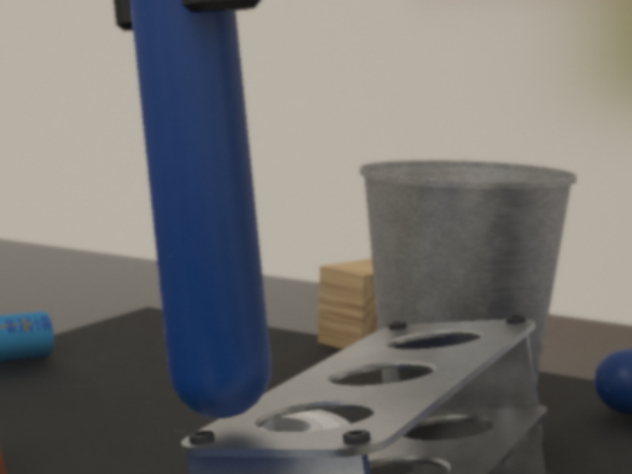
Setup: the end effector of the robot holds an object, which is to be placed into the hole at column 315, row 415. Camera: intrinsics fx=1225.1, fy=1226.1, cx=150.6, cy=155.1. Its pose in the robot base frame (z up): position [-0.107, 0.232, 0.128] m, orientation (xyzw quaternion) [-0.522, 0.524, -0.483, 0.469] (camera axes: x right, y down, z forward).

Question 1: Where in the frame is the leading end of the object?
(224, 415)

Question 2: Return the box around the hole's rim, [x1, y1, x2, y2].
[258, 401, 373, 431]

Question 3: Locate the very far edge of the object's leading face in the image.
(225, 413)

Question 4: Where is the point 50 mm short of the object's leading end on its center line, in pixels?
(201, 185)

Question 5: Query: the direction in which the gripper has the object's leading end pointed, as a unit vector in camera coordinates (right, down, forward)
[0.10, 0.99, 0.05]

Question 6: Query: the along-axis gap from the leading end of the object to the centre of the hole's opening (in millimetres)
2.1 mm

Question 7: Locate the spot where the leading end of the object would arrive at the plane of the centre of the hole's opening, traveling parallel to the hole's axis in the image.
(226, 425)

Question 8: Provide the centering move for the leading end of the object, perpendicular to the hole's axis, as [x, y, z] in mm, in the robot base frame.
[-2.9, -18.8, 3.2]

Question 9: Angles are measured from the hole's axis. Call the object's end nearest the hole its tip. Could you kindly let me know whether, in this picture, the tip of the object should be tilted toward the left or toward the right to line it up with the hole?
The tip should be tilted toward the right.

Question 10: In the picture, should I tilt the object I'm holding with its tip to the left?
No

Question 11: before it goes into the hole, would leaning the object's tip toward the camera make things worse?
no

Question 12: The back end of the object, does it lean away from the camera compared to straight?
No

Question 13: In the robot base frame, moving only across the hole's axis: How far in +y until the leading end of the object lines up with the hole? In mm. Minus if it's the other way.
-18.8

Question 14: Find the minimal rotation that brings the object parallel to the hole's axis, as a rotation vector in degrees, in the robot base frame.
[-2, 2, 0]

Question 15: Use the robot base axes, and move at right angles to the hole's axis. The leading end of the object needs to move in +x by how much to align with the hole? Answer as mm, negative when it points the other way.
-2.9

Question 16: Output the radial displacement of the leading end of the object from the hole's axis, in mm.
19.3 mm
